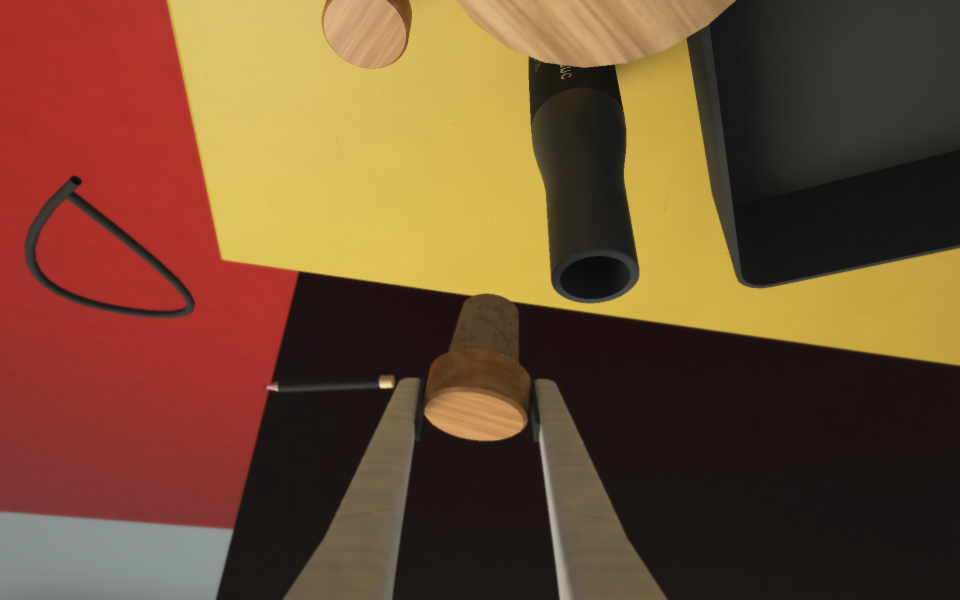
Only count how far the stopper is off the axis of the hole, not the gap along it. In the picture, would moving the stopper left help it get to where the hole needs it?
No
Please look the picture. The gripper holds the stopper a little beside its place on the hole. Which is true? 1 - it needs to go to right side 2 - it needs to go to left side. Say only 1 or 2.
1
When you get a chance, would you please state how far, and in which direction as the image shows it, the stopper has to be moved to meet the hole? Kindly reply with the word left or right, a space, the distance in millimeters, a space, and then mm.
right 33.8 mm
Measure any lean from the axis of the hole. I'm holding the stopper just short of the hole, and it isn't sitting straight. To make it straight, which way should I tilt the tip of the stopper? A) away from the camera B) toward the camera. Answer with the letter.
B
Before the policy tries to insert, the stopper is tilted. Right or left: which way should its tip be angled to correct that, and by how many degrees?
Left, 6 degrees
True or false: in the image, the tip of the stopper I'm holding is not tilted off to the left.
True
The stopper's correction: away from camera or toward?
Toward the camera.
